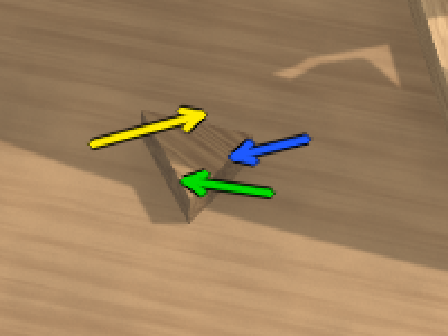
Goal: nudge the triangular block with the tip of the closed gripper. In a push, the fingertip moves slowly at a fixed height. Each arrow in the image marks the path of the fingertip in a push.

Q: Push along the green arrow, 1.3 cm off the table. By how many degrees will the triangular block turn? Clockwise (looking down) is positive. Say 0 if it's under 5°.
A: 26

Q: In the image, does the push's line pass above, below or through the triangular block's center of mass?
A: Below it

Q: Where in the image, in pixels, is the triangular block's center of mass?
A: (194, 160)

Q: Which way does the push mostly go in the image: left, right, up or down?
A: left

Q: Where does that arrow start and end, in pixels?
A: From (269, 193) to (185, 180)
